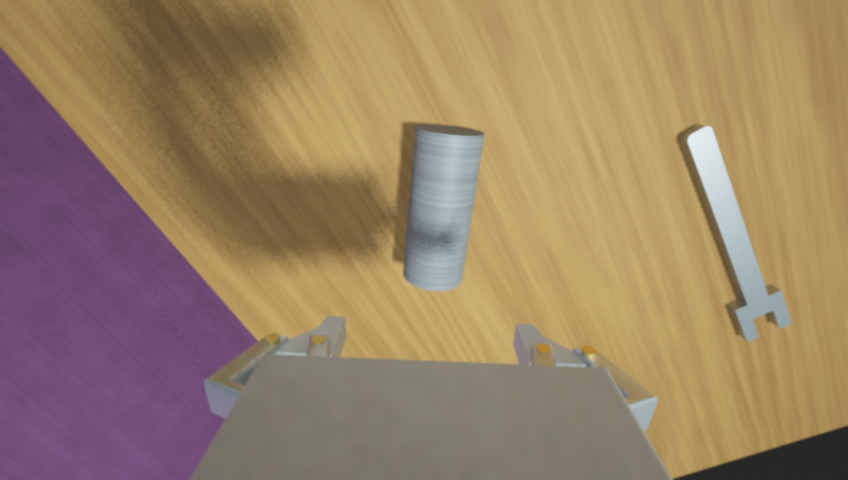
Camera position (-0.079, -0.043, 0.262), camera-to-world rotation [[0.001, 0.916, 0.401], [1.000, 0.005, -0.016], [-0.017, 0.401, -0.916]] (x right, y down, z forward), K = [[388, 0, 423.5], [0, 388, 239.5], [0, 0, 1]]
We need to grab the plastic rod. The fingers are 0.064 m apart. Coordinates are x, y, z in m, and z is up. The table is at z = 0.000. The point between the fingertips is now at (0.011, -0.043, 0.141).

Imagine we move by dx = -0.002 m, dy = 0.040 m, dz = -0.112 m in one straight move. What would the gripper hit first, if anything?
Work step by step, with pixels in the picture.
Path of the gripper's tip: (430, 331) to (493, 221)
Height above the table: 0.141 m to 0.029 m
After 0.106 m, a finger hits the plastic rod at (436, 233).
Answer: The plastic rod

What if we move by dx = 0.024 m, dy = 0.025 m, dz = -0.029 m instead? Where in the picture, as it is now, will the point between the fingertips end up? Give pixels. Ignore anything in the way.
(483, 335)

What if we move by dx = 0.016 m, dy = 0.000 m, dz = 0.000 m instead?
(429, 364)
